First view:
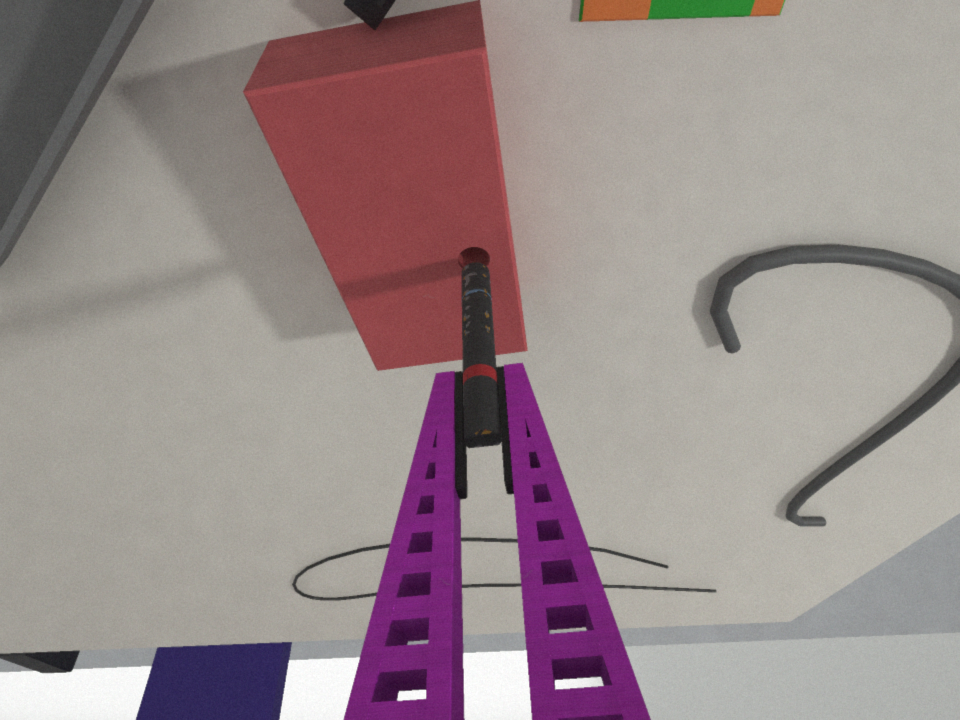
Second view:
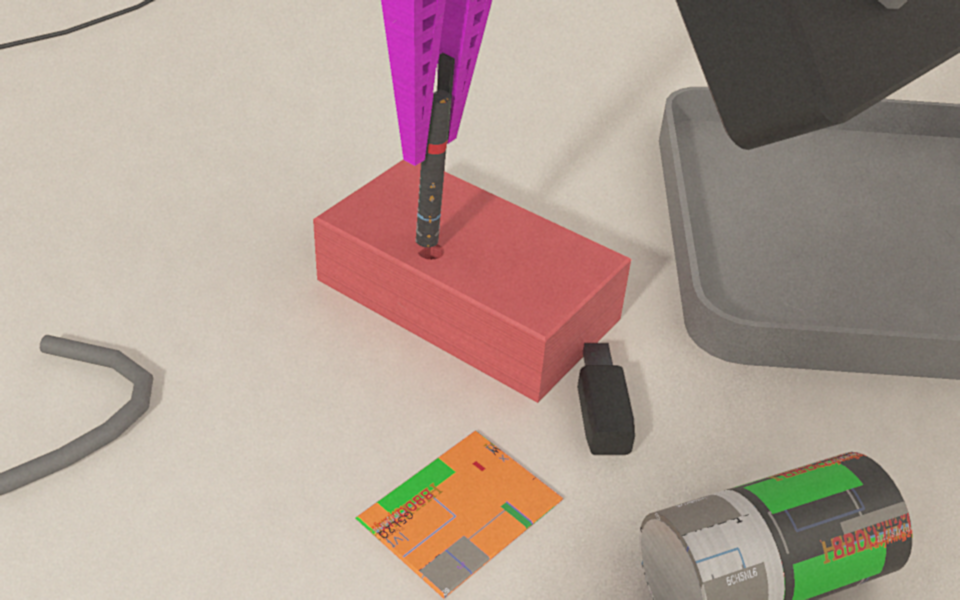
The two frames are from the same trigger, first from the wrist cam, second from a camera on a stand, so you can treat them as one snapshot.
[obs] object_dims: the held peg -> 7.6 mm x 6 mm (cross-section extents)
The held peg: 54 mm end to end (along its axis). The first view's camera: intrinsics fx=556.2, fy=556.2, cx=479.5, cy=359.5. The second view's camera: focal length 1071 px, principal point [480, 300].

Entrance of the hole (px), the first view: [473, 259]
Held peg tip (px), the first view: [475, 273]
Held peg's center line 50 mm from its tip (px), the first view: [482, 426]
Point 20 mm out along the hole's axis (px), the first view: [476, 312]
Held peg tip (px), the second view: [426, 239]
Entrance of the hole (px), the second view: [430, 251]
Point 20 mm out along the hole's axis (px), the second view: [432, 200]
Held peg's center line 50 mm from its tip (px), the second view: [437, 106]
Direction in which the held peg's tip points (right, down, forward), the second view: [-0.09, 0.73, 0.68]
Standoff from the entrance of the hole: 3.7 mm
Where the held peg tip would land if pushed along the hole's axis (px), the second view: [426, 249]
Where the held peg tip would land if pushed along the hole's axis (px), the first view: [475, 264]
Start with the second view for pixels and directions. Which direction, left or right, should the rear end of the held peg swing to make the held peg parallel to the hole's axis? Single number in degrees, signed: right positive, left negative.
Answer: -2.5
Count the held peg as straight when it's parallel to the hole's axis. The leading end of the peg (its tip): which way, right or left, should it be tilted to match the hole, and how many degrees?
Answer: Right, 2.5°
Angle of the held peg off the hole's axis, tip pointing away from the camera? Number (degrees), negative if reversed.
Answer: 2.0
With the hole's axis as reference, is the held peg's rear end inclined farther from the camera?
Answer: No
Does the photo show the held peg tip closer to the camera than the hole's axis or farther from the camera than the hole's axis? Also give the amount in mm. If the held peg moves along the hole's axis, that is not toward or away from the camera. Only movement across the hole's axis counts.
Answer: Farther, 1.1 mm
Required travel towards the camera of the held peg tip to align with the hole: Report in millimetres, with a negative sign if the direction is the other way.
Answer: 1.1
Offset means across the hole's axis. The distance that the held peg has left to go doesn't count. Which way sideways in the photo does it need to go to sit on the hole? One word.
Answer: right
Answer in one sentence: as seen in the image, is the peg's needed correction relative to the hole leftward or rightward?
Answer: Its needed correction is rightward.
